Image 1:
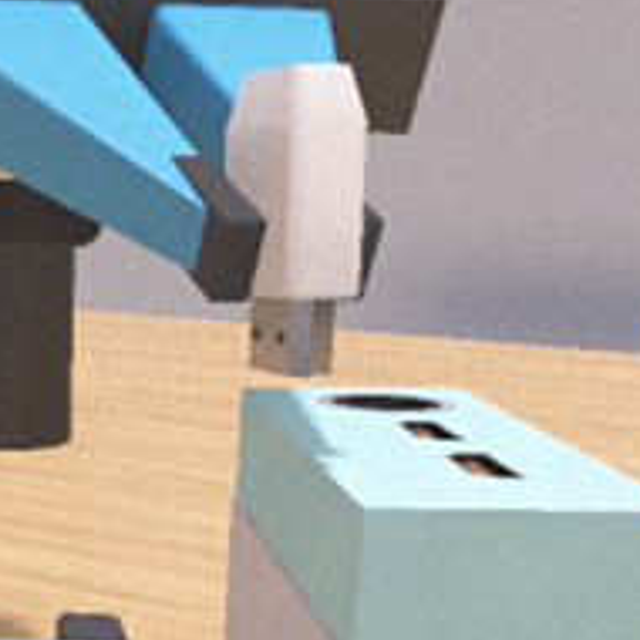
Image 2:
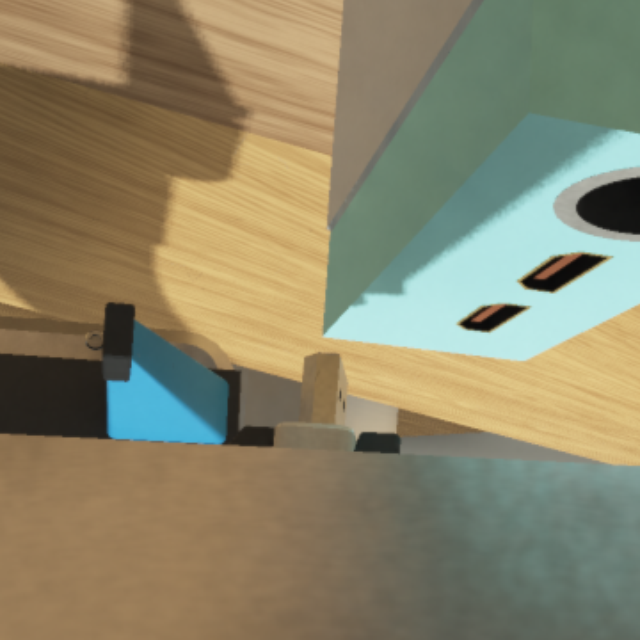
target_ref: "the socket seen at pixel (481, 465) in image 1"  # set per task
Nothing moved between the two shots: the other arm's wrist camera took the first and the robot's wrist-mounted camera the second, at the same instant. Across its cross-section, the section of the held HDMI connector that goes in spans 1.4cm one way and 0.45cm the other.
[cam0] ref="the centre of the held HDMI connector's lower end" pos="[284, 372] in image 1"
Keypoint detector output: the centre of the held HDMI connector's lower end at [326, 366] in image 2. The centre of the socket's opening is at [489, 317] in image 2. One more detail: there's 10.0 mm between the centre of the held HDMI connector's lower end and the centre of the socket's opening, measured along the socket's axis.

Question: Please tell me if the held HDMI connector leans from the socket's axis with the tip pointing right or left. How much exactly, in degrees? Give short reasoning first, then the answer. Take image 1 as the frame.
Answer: Tip at [284, 372]
30 mm back along its center line: [294, 105]
If it were straight, that would be at [300, 105]
The difference has a component of 6.6 px left
At about 9.13 px/mm, that's 6.6 / 9.13 = 0.7 mm
Its back end leans asin(0.7 / 30) = 1° that way, so its tip points right
Answer: right, 1°
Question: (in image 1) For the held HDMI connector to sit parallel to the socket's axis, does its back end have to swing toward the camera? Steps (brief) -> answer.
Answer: If it were straight, the held HDMI connector would be seen about 82° from end-on
It's seen about 84° from end-on
Its back end leans 84 - 82 = 2° away from the camera, so its tip points toward the camera
Answer: yes
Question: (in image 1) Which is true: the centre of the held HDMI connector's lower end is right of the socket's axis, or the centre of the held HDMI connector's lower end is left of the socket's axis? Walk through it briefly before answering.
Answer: Tip at [284, 372], socket at [481, 465]
Gap along the axis ≈ 10.0 mm
Pushed straight in, it lands at [279, 457]
Its miss has a component of 201.8 px left
Scale that way ≈ 8.9 px/mm
Offset = 201.8 / 8.9 = 22.7 mm
Answer: left
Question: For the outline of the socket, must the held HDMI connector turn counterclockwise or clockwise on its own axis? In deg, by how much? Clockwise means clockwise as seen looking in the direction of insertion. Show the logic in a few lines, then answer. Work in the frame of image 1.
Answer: Across its tip, its midline runs from [266, 373] to [302, 371]
Matched to the socket, that would run from [265, 372] to [304, 372]
So it's rolled about 17° counterclockwise
Answer: clockwise, 17°
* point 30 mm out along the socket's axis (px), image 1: [505, 199]
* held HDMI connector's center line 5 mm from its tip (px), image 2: [323, 405]
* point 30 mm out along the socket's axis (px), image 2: [479, 540]
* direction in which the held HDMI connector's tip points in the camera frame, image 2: [0.06, -0.97, 0.22]
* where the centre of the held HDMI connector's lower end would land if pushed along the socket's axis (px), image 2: [332, 289]
